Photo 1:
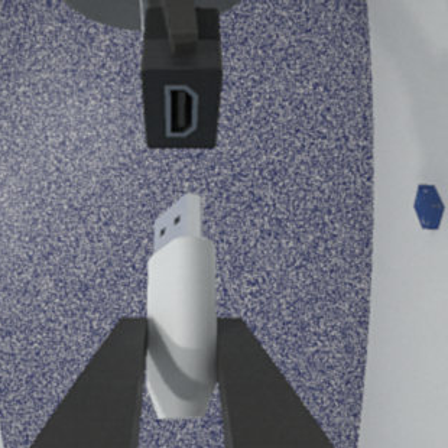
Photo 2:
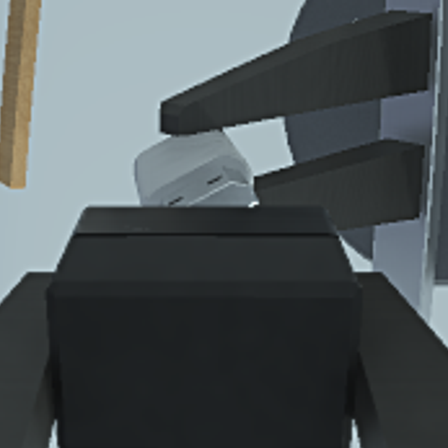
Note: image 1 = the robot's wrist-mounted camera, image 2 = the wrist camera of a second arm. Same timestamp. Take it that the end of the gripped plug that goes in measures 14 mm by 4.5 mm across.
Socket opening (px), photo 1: (181,112)
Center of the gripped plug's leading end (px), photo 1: (180,208)
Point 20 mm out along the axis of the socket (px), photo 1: (181,182)
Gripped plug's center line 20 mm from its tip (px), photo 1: (180,307)
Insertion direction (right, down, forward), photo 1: [-0.01, -0.95, 0.31]
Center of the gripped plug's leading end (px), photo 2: (206,212)
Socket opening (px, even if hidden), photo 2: (205,279)
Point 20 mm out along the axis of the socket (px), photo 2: (205,225)
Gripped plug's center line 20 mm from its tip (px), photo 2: (189,176)
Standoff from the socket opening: 26.5 mm
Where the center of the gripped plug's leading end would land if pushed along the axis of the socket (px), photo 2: (206,280)
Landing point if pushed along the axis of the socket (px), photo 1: (180,111)
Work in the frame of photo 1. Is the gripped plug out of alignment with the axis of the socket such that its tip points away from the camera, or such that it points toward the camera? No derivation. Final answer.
Toward
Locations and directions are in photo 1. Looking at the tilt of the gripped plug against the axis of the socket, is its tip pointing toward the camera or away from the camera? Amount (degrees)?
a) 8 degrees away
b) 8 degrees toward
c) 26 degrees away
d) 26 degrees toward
b
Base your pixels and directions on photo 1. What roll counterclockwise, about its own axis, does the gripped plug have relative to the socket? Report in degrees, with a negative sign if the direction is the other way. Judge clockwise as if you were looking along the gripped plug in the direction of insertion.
-27
